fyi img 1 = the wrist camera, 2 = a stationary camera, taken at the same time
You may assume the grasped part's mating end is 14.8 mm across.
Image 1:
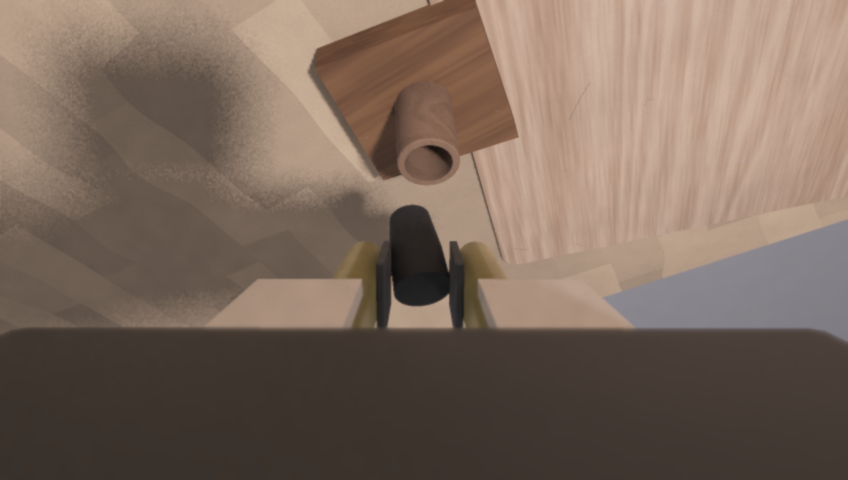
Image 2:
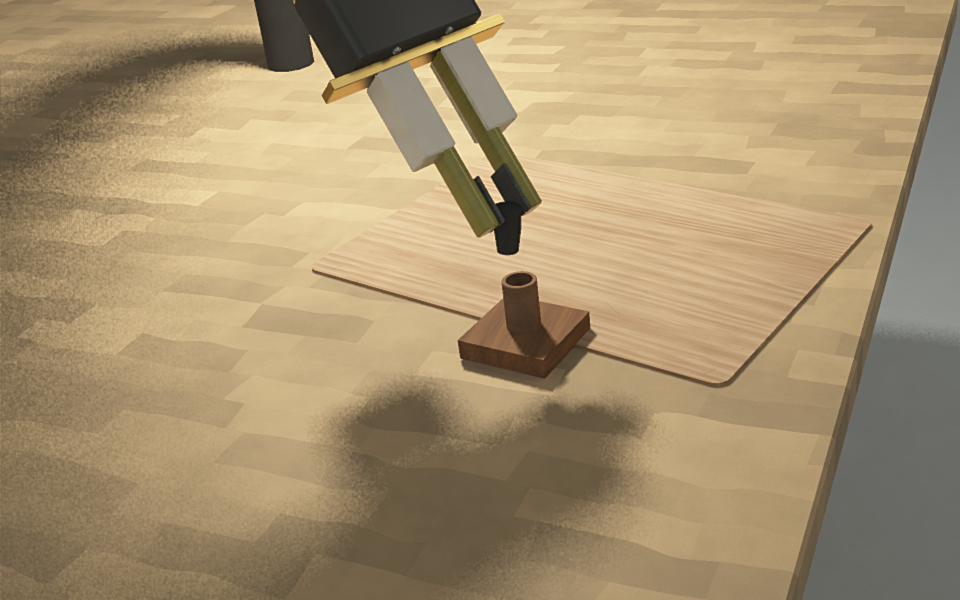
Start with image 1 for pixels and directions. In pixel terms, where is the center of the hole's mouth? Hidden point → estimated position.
(428, 163)
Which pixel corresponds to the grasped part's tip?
(409, 218)
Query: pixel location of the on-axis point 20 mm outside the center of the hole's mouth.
(432, 210)
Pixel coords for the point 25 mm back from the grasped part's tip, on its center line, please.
(422, 288)
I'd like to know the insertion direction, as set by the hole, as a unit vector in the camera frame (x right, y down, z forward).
[-0.05, -0.76, 0.64]
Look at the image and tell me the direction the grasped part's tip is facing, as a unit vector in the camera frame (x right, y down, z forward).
[-0.15, -0.76, 0.63]
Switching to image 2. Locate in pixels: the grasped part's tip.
(507, 250)
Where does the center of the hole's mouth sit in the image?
(519, 279)
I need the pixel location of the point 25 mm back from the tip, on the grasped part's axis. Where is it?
(507, 207)
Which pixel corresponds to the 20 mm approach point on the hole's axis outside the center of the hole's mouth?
(515, 247)
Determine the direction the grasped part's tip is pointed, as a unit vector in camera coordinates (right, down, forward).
[0.03, 0.90, 0.44]
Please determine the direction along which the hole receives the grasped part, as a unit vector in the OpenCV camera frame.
[0.11, 0.87, 0.49]
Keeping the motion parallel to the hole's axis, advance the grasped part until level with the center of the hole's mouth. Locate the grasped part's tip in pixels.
(511, 285)
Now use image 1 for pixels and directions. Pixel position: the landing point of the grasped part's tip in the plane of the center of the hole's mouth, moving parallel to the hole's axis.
(407, 169)
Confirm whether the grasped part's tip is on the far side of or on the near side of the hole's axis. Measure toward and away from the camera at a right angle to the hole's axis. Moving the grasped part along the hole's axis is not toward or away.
far side
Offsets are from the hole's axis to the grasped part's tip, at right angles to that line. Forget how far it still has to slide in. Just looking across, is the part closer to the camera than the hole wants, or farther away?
farther away
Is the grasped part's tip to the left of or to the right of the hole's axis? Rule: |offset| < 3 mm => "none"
left
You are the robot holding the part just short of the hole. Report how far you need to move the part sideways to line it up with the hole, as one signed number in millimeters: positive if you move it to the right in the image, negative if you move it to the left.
+6.9 mm
